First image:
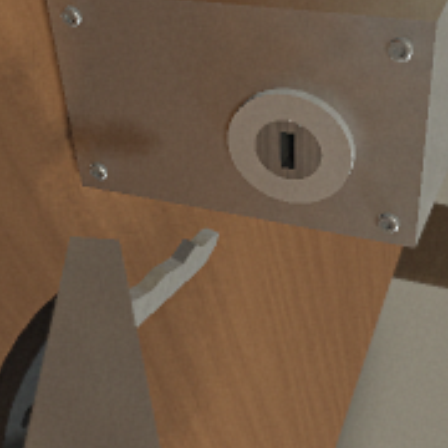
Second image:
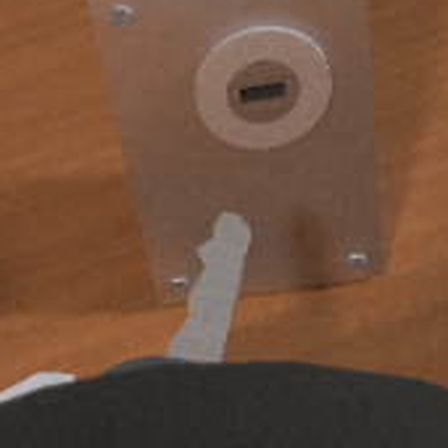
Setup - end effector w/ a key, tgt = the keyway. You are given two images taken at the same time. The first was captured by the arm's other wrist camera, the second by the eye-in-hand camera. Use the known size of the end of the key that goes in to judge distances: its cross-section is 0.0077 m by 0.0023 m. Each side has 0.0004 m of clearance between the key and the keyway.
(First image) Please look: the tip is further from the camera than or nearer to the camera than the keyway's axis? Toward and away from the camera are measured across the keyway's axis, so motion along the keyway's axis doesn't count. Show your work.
The first image: tip at (211, 236), keyway at (287, 150)
The second image: tip at (229, 218), keyway at (263, 92)
Let g be the gap along the axis, d the offset away from the first image's camera, and s the offset to the right in the first image
s ≈ -3.5 mm
In the first image it looks 18.2 mm out along the axis: 0.63 g + 0.78 d + 0.01 s = 18.2
In the second image it looks -8.2 mm across the axis (right is positive): 0.88 d + 0.47 s = -8.2
Solving: g = 38.2 mm, d = -7.4 mm
Answer: Nearer
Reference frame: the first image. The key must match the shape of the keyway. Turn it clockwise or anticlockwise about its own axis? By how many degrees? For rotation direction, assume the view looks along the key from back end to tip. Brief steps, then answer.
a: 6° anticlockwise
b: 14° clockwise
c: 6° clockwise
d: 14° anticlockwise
Across its tip, its midline runs from (205, 233) to (217, 239)
Matched to the keyway, that would run from (205, 234) to (217, 237)
So it's rolled about 14° clockwise
Answer: d
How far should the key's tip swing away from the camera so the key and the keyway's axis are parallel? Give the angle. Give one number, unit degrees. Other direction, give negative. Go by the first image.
-10
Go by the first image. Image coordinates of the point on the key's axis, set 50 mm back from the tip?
(38, 391)
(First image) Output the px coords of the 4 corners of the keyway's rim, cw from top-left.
(280, 131), (295, 133), (295, 169), (280, 167)
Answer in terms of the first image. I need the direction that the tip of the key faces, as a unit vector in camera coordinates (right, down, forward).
[0.54, -0.45, 0.71]
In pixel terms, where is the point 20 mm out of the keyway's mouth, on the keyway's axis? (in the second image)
(271, 150)
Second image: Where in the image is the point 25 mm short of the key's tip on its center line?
(200, 331)
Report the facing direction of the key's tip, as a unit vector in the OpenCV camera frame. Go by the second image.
[0.28, -0.70, 0.65]
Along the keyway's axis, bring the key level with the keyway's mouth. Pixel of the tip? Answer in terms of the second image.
(219, 98)
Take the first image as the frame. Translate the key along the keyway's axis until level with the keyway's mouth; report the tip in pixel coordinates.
(288, 115)
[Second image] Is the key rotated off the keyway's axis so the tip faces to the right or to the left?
Right
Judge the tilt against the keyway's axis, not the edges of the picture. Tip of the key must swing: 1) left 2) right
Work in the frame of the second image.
1
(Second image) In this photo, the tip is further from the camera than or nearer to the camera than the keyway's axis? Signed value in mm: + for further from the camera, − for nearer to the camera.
0.0
